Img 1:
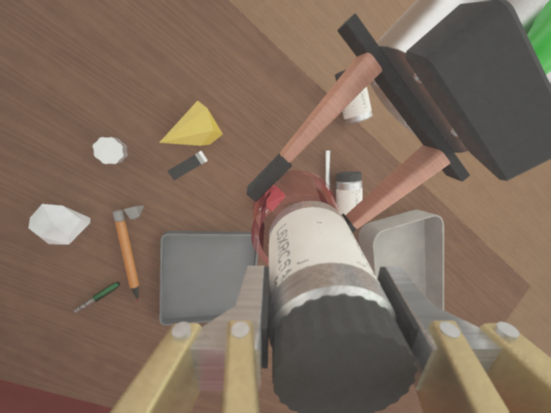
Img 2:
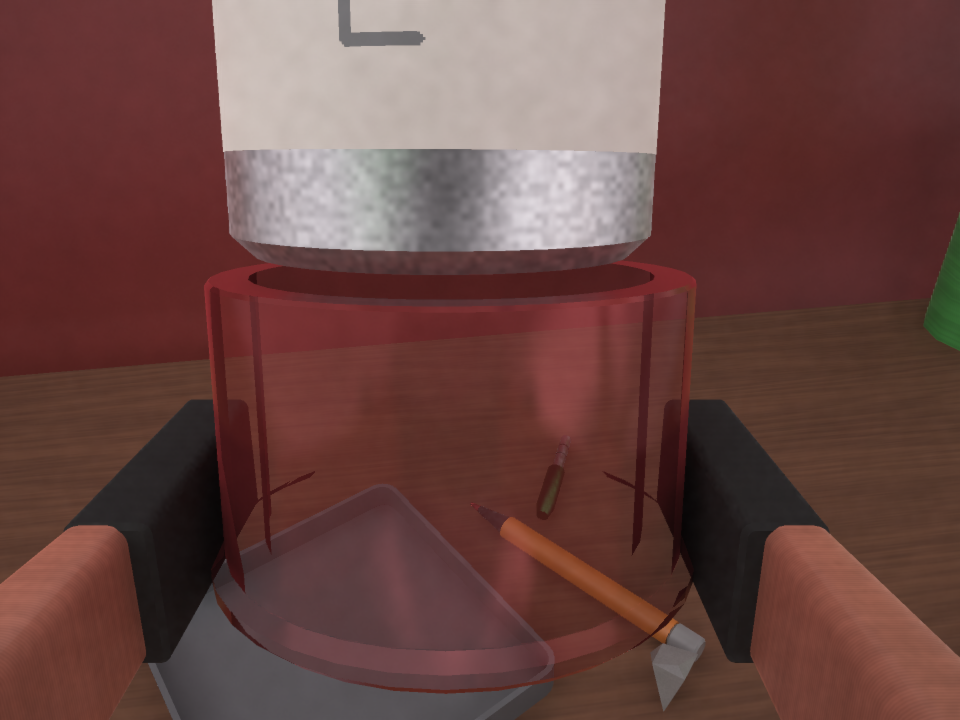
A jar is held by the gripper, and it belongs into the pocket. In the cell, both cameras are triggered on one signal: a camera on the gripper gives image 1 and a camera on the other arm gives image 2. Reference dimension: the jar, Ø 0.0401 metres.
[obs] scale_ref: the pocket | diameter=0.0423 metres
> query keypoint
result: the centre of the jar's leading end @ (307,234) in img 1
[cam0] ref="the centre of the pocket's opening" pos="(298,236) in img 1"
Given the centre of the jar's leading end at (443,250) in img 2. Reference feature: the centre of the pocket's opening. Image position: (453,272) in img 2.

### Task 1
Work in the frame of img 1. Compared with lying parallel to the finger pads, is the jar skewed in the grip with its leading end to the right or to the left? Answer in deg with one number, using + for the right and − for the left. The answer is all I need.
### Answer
-1

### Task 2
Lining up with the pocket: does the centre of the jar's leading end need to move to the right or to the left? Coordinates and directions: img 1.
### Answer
Left

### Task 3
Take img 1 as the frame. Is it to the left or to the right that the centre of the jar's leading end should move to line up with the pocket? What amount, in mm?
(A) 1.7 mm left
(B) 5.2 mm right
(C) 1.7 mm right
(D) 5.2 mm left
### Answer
D

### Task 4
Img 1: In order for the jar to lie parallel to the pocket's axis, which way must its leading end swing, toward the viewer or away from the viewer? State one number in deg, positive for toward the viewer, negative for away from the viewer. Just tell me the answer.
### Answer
1

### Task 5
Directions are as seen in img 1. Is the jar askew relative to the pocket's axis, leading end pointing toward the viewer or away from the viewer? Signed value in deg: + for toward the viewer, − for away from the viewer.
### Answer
-1

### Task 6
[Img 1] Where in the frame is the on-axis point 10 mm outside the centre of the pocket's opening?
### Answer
(299,248)

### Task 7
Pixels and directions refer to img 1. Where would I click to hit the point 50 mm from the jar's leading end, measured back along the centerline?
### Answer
(326,310)

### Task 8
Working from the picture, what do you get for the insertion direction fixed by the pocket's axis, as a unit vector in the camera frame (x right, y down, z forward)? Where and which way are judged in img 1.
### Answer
[0.00, -0.45, 0.89]

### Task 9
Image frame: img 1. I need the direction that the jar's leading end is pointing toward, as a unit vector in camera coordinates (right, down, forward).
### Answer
[-0.02, -0.43, 0.90]

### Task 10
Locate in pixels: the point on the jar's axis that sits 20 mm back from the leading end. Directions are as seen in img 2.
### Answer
(441,34)

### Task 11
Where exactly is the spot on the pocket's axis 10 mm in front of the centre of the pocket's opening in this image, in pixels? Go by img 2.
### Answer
(452,176)

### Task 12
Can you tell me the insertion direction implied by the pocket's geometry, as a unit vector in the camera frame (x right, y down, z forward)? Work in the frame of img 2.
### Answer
[0.00, 0.98, 0.22]

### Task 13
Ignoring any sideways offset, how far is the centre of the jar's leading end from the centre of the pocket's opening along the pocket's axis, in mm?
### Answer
2.7 mm

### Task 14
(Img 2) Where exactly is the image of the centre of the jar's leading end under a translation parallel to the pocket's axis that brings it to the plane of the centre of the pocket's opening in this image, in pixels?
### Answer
(443,278)

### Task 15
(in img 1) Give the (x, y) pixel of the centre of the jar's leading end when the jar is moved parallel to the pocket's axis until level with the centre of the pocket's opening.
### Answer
(307,231)

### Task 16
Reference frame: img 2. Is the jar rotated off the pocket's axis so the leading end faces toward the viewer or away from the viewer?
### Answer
Away

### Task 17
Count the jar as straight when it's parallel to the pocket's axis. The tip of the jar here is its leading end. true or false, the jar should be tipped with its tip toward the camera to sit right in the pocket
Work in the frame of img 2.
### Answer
true
